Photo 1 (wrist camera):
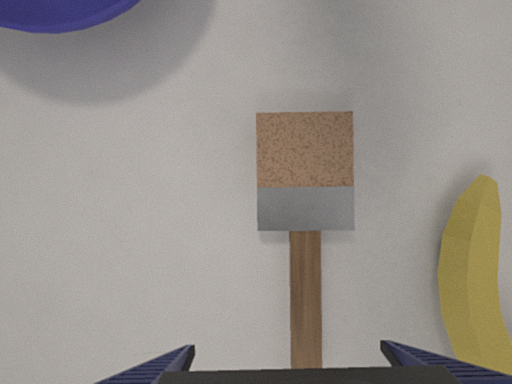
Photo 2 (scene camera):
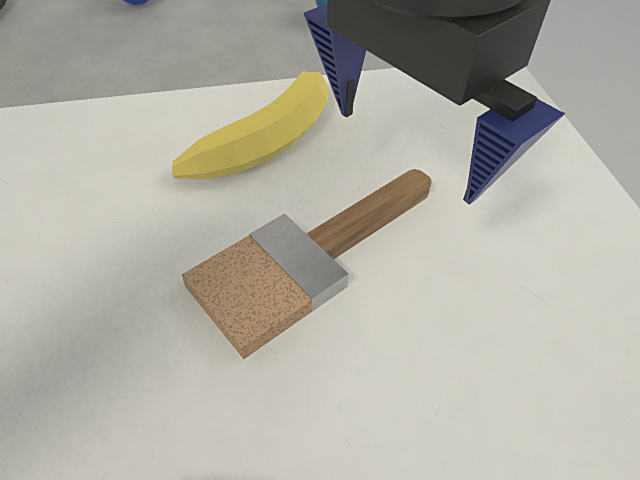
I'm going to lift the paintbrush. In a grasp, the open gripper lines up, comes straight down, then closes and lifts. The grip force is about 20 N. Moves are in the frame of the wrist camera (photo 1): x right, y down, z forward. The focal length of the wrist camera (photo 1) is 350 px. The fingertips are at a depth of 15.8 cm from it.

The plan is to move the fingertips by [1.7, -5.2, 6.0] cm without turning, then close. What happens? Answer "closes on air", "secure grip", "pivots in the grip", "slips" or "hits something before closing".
secure grip

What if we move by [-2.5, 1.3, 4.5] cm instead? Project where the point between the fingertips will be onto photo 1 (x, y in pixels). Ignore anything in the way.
[237, 335]
